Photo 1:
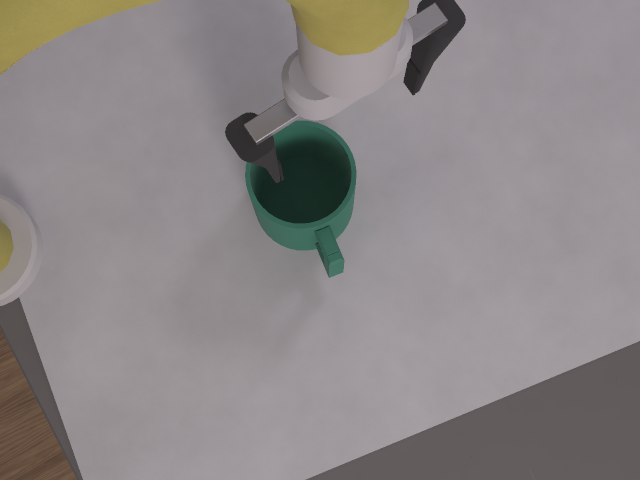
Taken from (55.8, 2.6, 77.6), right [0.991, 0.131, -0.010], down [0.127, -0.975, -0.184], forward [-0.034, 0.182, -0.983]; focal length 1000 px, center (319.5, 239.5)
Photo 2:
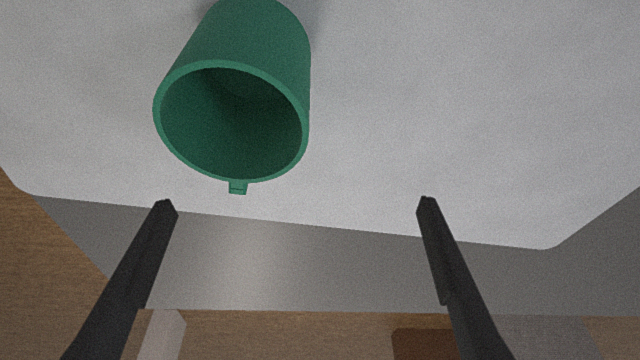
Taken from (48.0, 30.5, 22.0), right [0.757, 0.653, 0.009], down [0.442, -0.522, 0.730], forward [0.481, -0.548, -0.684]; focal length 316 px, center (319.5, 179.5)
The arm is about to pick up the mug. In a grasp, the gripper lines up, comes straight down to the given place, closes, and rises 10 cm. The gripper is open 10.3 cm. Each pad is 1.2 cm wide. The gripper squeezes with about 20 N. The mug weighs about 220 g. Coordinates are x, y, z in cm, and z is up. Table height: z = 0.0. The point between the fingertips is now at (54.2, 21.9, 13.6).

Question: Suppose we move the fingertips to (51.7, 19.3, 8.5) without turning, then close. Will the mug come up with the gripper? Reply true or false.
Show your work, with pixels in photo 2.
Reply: Open fingertips: (139, 135) and (329, 133)
Their height above the table: 8.5 cm
Way in: clear.
The fingers overlap it by 0.4 cm from their tips.
Width at the pads: 7.8 cm
Once gripped, the pads press on it about 5° from head-on.
Weight: about 220 g
Center of mass: (247, 90), 0.2 cm horizontally from the middle of where it's gripped
The pads can hold that.
Answer: true
